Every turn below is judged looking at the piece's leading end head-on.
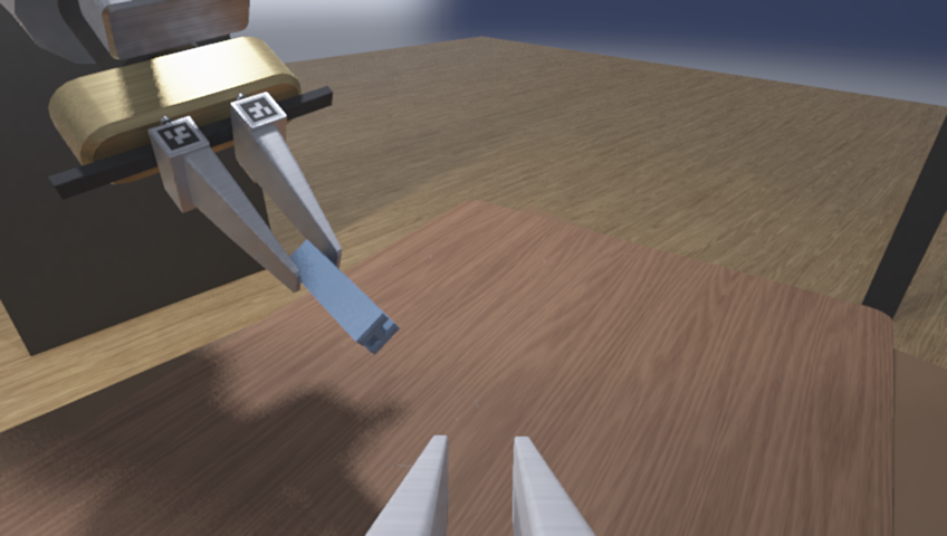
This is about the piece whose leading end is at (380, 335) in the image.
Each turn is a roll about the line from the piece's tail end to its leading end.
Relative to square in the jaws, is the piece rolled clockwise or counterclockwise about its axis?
Counterclockwise

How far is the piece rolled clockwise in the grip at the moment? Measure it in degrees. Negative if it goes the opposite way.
-27
